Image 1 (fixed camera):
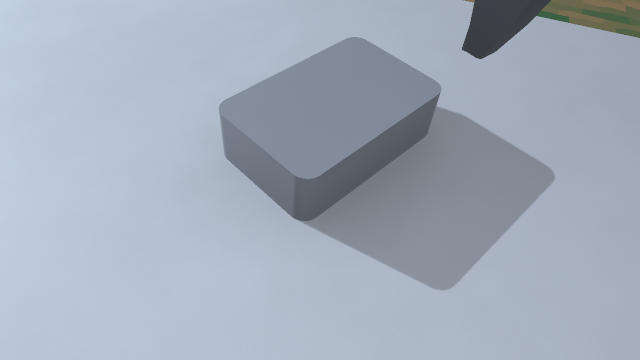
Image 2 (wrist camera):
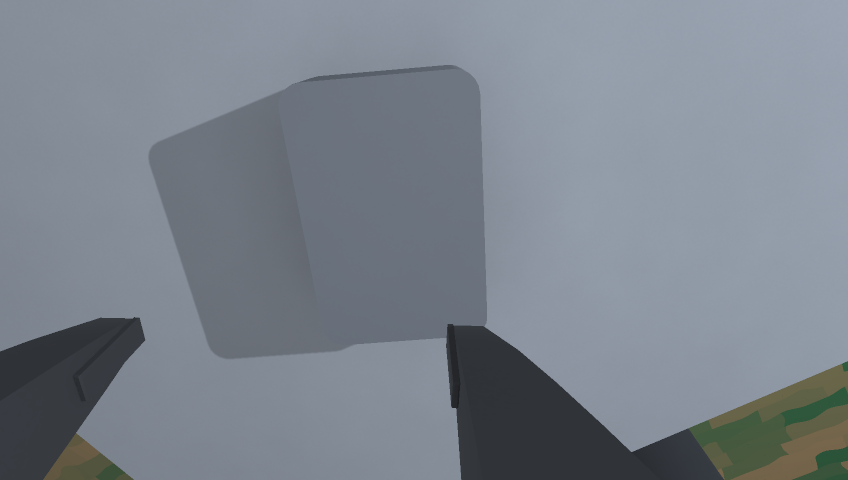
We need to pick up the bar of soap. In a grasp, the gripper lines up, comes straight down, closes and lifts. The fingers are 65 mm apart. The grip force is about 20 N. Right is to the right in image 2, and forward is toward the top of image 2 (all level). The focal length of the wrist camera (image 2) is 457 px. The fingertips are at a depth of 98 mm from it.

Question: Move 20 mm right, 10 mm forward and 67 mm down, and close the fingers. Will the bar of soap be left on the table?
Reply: No.
